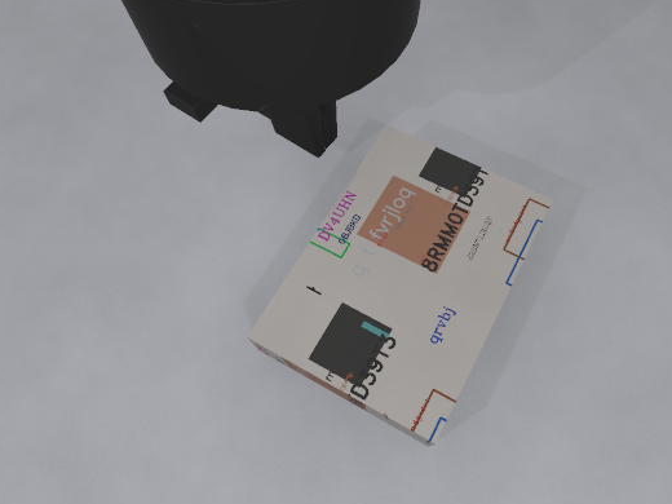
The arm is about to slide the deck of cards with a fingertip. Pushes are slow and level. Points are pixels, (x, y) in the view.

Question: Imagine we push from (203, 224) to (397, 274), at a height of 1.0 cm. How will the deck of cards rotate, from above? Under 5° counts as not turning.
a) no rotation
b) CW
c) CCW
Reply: a
